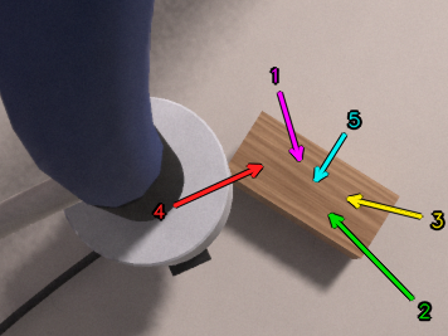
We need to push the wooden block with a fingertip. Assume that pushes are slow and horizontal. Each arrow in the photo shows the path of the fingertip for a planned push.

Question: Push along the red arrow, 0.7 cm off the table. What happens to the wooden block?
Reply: It slides, and turns clockwise by about 20° (seen from above).
